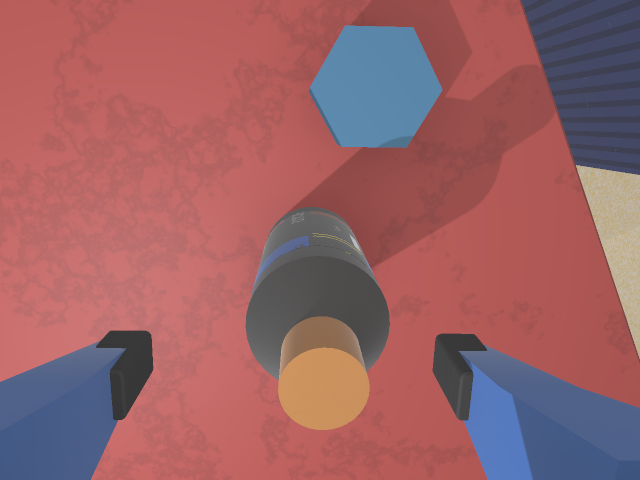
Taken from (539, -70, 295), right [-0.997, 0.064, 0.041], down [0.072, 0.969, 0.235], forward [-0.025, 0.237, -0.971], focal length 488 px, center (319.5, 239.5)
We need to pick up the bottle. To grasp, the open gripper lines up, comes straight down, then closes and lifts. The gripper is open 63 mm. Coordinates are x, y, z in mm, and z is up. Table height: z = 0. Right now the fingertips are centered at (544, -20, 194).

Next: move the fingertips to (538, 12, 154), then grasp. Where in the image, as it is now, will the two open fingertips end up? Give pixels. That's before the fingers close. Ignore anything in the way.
(221, 385) and (417, 386)

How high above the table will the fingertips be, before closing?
154 mm

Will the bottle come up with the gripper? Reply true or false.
true
